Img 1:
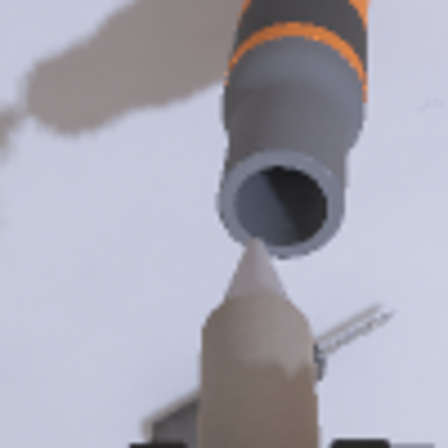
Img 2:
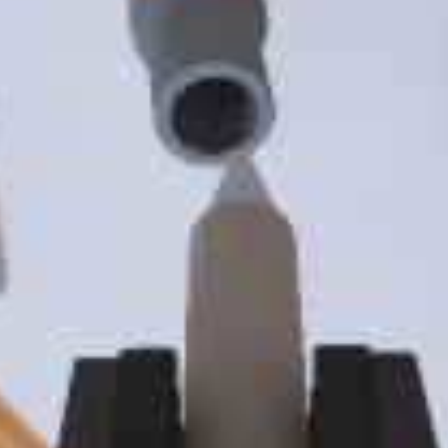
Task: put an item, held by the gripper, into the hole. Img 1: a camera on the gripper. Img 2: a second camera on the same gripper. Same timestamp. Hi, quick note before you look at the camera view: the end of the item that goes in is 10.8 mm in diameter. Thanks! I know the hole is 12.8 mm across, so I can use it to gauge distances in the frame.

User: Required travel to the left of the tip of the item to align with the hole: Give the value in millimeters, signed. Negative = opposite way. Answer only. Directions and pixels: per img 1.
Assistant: -2.7

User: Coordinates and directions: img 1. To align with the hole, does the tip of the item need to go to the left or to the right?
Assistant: right
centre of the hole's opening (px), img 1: [280, 207]
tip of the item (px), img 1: [255, 244]
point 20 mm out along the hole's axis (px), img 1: [270, 291]
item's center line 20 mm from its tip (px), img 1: [256, 337]
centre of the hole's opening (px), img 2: [214, 116]
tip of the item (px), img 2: [240, 153]
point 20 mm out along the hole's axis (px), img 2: [228, 195]
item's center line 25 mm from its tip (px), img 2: [243, 267]
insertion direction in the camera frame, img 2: [-0.11, -0.58, 0.81]
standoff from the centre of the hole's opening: 9.9 mm
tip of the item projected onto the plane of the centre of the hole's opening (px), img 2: [233, 116]
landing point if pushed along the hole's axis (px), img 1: [261, 205]
